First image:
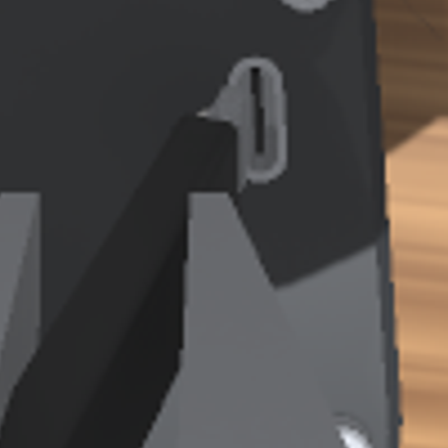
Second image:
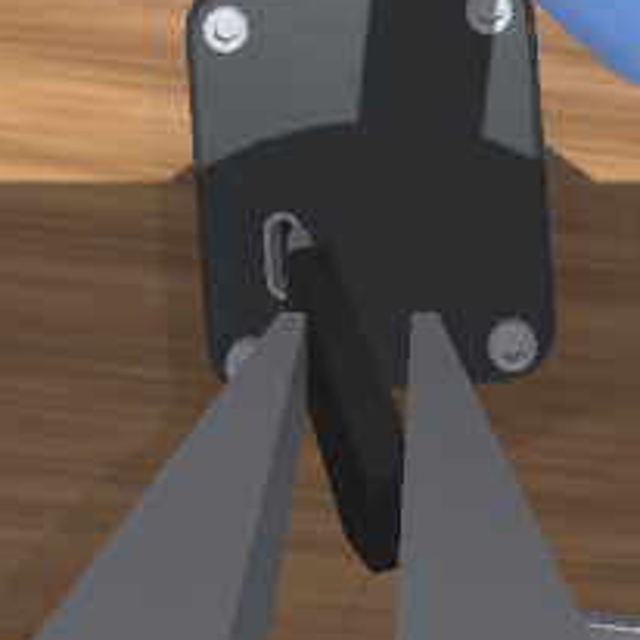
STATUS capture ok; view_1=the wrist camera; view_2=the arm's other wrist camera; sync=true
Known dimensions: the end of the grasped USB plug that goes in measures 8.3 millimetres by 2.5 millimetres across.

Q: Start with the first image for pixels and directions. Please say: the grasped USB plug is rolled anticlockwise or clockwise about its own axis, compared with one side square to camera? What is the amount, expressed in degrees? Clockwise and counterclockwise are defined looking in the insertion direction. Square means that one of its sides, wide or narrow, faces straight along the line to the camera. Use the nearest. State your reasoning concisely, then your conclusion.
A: Across its tip, its midline runs from [220, 131] to [249, 135]
Square to the camera, that would run from [221, 124] to [248, 142]
So it's rolled about 27° anticlockwise
Answer: Anticlockwise, 27°
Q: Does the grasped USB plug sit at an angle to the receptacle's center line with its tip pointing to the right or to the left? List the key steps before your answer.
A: Tip at [234, 133]
30 mm back along its center line: [103, 376]
If it were straight, that would be at [235, 379]
The difference has a component of 132.9 px to the left
At about 15.62 px/mm, that's 132.9 / 15.62 = 8.5 mm
Its tail end leans asin(8.5 / 30) = 16° that way, so its tip points to the right
Answer: Right
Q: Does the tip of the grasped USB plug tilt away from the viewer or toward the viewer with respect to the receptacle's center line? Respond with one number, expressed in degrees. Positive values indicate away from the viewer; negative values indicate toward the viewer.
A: -1
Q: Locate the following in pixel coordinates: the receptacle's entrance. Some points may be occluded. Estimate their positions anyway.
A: [257, 119]
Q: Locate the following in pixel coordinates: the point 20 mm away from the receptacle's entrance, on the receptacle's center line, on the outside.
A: [262, 264]
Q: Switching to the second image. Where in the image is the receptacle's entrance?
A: [283, 255]
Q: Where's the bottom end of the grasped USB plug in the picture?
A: [298, 261]
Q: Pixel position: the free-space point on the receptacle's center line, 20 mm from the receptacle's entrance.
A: [257, 356]
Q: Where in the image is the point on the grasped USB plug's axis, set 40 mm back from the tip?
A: [376, 485]
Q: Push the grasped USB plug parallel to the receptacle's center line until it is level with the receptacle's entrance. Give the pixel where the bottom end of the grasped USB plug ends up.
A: [299, 253]
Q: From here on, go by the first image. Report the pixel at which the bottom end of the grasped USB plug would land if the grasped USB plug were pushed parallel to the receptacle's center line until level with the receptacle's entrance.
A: [234, 122]
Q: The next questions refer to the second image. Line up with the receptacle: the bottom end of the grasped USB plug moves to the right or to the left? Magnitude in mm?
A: Left, 1.8 mm
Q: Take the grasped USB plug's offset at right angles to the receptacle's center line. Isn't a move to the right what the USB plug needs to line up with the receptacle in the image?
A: No
